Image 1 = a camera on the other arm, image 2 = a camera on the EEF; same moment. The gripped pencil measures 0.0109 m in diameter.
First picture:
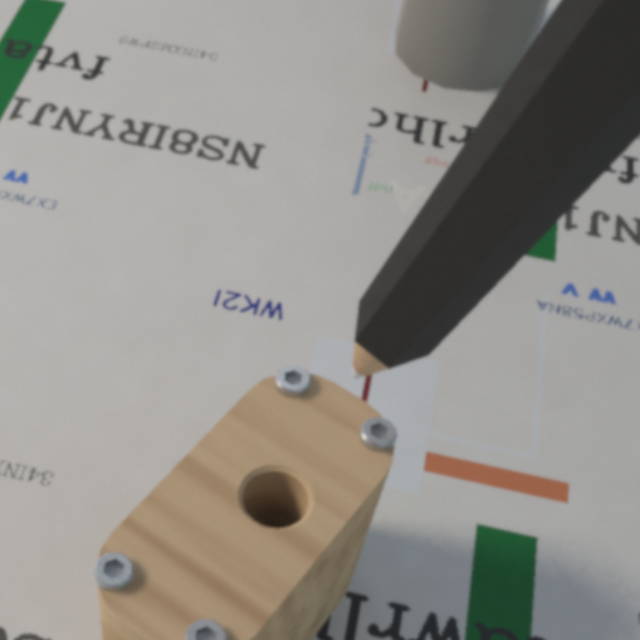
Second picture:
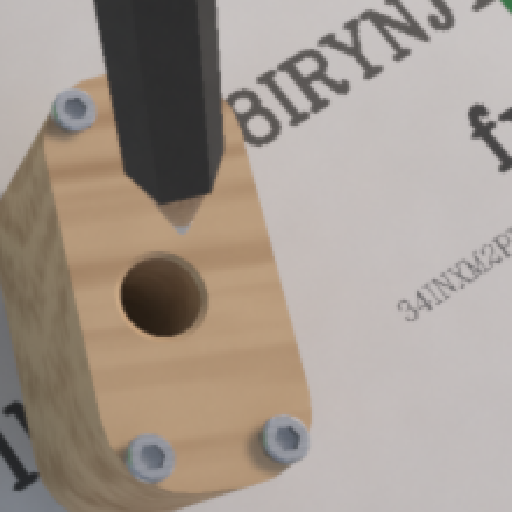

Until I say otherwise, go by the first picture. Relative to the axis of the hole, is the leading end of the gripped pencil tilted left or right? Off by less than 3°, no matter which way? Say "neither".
Left
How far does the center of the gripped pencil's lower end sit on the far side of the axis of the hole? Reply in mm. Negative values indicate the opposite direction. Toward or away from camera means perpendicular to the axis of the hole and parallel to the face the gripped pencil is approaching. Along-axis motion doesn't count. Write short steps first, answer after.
The first picture: leading end at (355, 375), hole at (276, 496)
The second picture: leading end at (182, 230), hole at (161, 296)
Let g be the gap along the axis, d the offset away from the first picture's camera, and s the offset to the right in the first picture
s ≈ 7.9 mm
In the first picture it looks 18.8 mm out along the axis: 0.53 g + 0.85 d - 0.03 s = 18.8
In the second picture it looks -4.2 mm across the axis (down is positive): 0.99 d - 0.12 s = -4.2
Solving: g = 41.2 mm, d = -3.3 mm
Answer: -3.3
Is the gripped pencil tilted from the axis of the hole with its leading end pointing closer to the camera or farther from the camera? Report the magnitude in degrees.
Farther, 18°
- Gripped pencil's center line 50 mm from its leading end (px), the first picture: (494, 203)
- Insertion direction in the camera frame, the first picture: [-0.04, 0.57, 0.82]
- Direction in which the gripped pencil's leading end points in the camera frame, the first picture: [-0.12, 0.27, 0.96]
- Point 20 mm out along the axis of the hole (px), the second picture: (201, 263)
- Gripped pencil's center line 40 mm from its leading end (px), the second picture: (162, 58)
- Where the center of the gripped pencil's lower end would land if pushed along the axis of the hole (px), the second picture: (104, 305)
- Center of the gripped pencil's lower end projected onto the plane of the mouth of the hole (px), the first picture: (316, 522)
